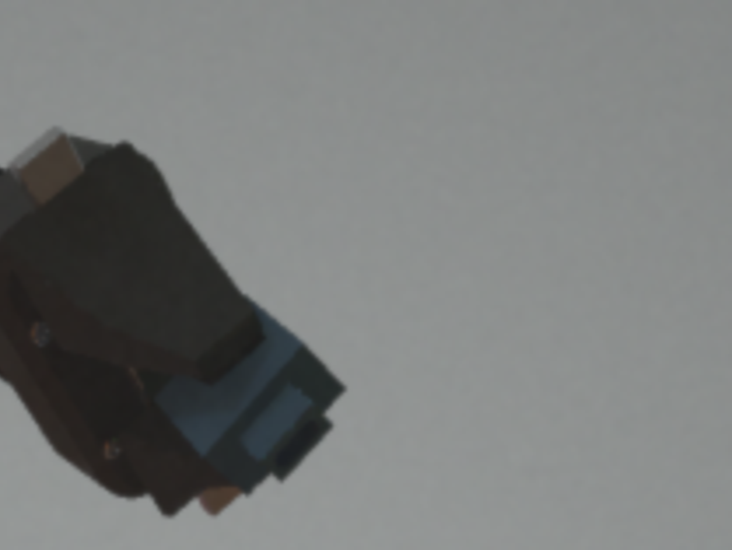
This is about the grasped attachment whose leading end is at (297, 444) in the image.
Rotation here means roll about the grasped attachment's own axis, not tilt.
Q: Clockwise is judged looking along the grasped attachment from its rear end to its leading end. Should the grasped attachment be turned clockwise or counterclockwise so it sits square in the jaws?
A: Counterclockwise
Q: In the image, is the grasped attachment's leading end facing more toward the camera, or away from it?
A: Toward
